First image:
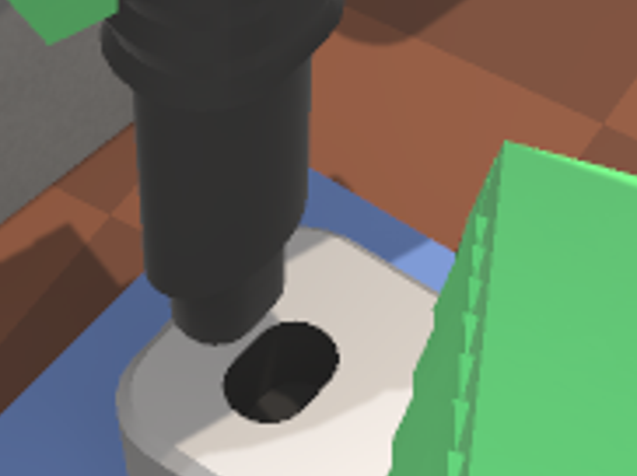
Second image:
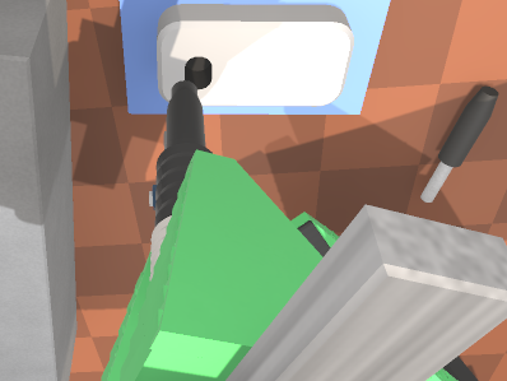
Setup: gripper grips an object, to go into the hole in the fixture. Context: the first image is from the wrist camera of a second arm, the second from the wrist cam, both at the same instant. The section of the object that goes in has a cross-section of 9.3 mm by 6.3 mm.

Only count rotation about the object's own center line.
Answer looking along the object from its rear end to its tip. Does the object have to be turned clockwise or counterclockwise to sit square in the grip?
clockwise
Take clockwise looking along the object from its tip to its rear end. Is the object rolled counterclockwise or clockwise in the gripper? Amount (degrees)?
clockwise, 18.6°
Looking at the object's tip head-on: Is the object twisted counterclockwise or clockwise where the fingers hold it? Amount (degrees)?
clockwise, 18.6°
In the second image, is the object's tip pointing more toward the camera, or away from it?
away
